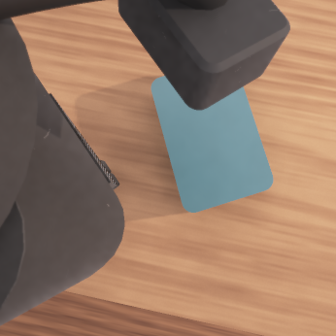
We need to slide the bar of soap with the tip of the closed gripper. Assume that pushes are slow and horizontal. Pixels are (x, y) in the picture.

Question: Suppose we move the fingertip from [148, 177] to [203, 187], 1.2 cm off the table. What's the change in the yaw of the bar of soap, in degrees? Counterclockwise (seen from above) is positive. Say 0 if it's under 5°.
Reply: 23
